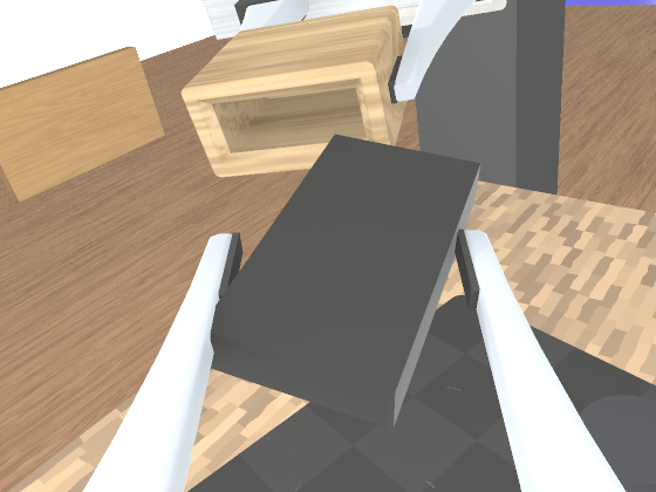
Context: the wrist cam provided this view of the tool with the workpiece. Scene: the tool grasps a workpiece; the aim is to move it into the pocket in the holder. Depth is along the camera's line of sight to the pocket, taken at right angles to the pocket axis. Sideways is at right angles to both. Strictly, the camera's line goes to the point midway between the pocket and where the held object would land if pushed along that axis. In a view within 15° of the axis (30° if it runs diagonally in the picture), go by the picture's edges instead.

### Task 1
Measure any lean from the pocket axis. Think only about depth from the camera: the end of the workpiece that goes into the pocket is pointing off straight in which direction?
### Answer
Toward the camera

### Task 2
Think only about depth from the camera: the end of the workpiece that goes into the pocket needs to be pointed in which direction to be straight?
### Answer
Away from the camera

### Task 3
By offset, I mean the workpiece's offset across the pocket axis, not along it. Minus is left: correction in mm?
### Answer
-24.3 mm

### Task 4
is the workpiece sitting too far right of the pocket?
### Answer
yes

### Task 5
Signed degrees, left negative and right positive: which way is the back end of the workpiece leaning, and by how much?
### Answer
-7.4°

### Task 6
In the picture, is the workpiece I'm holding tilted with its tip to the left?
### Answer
No

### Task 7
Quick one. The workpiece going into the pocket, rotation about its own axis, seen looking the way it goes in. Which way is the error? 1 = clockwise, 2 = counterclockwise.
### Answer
1

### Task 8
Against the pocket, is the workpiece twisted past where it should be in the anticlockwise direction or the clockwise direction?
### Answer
clockwise
